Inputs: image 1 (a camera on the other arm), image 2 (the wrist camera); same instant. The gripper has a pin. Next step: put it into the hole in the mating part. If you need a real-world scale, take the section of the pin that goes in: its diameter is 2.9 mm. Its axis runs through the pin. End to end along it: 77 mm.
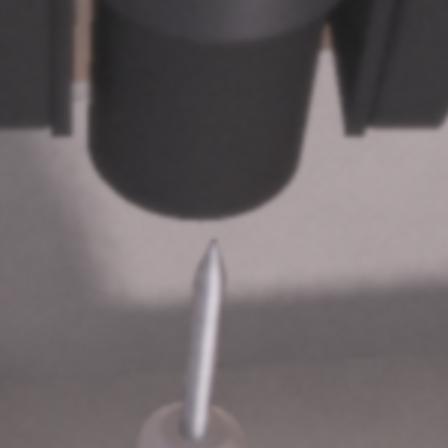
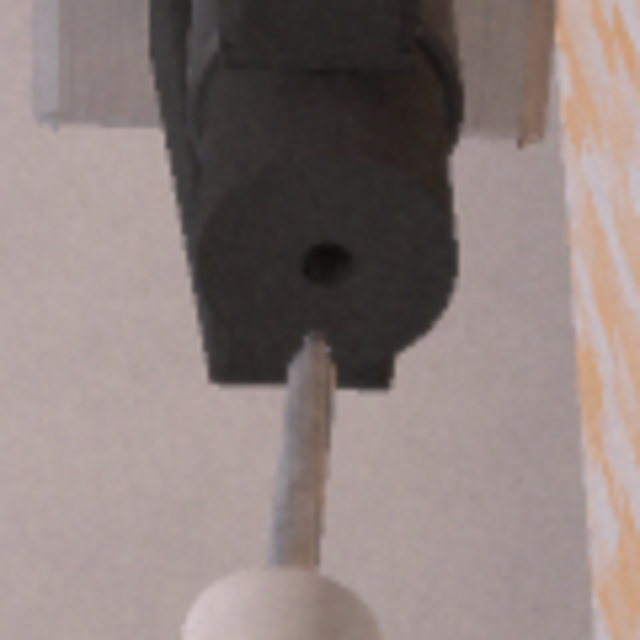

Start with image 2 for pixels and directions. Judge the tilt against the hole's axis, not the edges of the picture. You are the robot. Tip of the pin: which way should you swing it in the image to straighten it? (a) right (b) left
b
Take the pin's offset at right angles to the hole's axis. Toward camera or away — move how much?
2.6 mm away from the camera.
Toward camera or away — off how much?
2.6 mm toward the camera.
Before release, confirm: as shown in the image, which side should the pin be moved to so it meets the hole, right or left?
Right
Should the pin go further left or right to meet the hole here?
right
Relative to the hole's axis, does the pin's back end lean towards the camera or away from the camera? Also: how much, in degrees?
1 degree towards
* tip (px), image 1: (214,240)
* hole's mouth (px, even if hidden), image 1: (193,141)
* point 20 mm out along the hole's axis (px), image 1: (176,298)
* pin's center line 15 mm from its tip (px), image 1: (202,355)
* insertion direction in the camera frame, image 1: [0.00, -0.58, -0.81]
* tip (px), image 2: (316,332)
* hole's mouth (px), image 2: (327,265)
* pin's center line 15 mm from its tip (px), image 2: (300,486)
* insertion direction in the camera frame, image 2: [0.04, -0.47, 0.88]
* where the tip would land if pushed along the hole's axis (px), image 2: (315,232)
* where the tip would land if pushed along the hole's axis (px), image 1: (226,149)
